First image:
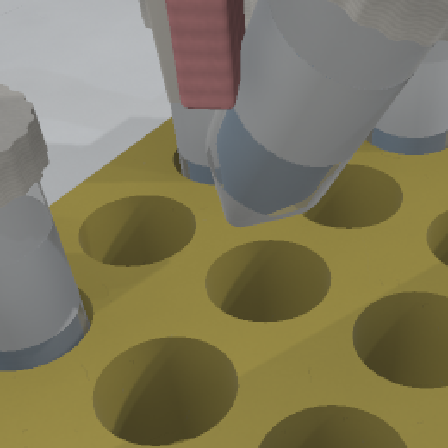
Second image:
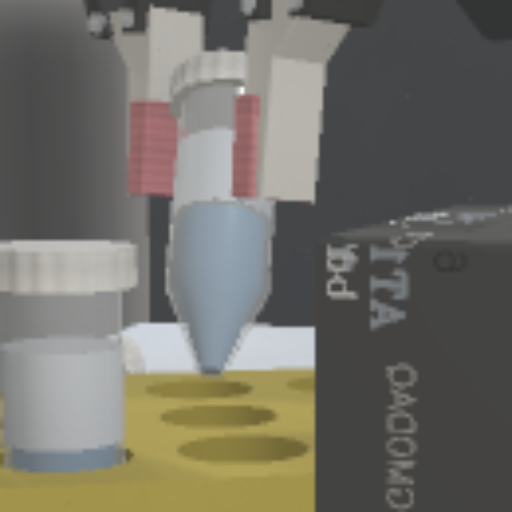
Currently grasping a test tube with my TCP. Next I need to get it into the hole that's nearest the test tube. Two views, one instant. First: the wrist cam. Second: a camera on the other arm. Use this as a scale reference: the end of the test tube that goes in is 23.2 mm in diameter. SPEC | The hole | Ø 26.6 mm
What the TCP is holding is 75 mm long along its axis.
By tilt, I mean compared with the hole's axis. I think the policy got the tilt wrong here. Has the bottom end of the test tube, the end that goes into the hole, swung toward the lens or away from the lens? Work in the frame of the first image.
away
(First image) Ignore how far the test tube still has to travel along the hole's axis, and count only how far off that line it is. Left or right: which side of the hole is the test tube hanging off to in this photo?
left
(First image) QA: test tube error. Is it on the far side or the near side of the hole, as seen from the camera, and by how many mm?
Far side, 7.4 mm
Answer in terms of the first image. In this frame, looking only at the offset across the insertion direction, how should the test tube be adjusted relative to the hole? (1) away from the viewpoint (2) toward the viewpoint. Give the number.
2
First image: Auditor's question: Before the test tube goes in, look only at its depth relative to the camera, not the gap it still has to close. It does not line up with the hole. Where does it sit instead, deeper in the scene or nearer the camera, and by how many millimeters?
Deeper in the scene, 7.4 mm
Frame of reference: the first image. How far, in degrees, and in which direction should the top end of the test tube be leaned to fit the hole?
19.2° to the left
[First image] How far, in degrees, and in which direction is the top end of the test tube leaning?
19.2° to the right
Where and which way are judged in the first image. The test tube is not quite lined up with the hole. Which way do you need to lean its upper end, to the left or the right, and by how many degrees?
To the left, 19.2°
